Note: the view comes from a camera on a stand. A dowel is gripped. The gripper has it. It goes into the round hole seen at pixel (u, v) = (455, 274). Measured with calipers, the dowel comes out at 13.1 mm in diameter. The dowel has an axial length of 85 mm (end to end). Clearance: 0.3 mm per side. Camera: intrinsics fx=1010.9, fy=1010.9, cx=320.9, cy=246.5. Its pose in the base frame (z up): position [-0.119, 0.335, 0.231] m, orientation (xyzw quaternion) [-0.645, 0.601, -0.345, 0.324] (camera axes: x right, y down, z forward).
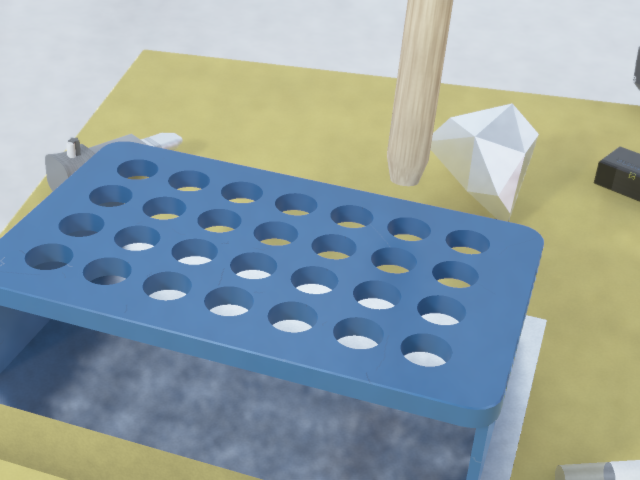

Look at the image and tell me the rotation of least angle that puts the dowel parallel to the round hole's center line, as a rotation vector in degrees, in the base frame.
[-2, -8, 0]
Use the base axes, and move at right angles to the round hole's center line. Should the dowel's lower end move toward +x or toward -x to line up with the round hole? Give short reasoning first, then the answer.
Move to the right ≈ 19.0 mm, along [-0.12, -0.99, 0.00]
Move further from the camera ≈ -28.1 mm, along [0.99, -0.12, 0.00]
x: 19.0 × -0.12 + -28.1 × 0.99 = -30.1 mm
=> -x
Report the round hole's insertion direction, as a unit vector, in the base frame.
[0.00, 0.00, -1.00]
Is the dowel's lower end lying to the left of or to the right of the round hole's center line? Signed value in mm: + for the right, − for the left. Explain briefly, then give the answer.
Leading end at (404, 180), round hole at (455, 274)
Gap along the axis ≈ 13.2 mm
Pushed straight in, it lands at (400, 216)
Its miss has a component of 62.4 px to the left
Scale that way ≈ 3.28 px/mm
Offset = 62.4 / 3.28 = 19.0 mm
=> -19.0
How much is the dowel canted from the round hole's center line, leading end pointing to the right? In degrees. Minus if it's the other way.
-1
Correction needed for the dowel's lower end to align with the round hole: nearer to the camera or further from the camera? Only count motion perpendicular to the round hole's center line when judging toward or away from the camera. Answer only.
Nearer
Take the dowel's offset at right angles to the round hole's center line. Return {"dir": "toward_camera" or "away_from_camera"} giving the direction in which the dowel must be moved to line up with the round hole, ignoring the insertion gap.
{"dir": "toward_camera"}
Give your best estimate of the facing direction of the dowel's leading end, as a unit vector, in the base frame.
[-0.14, 0.04, -0.99]
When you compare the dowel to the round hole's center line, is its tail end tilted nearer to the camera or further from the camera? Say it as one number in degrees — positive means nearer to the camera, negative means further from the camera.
-8
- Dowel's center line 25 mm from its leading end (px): (415, 103)
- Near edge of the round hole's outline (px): (454, 287)
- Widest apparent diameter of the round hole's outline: 47 px
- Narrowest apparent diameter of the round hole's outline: 26 px
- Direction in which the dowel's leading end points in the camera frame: [-0.10, 0.90, 0.43]
